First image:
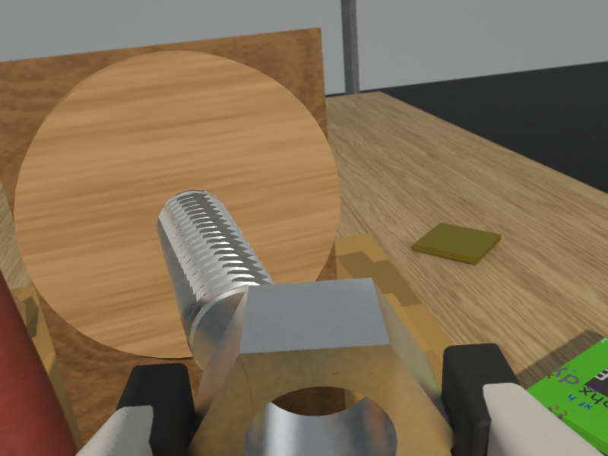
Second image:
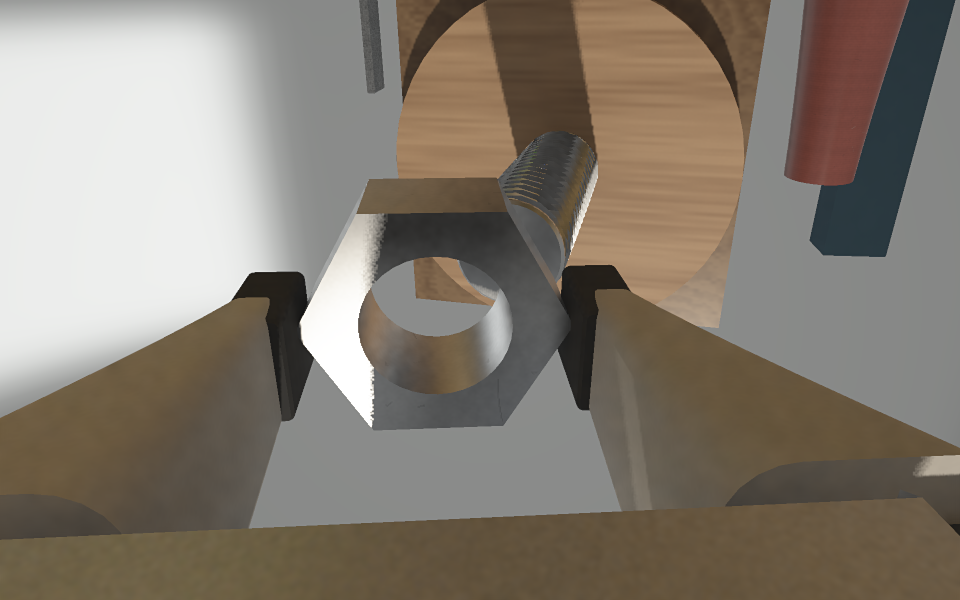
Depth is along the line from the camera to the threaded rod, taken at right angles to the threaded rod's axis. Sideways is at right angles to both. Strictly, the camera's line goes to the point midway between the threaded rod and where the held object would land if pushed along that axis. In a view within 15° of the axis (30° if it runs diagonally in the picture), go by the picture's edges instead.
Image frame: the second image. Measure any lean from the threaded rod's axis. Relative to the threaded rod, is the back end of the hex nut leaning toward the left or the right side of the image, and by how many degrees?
Toward the right side, 18 degrees
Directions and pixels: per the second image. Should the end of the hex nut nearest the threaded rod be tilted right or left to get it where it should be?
right
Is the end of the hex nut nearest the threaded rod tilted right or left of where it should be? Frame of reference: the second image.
left
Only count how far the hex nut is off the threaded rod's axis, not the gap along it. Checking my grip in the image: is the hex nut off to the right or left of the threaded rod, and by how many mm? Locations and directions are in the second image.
Left, 11 mm
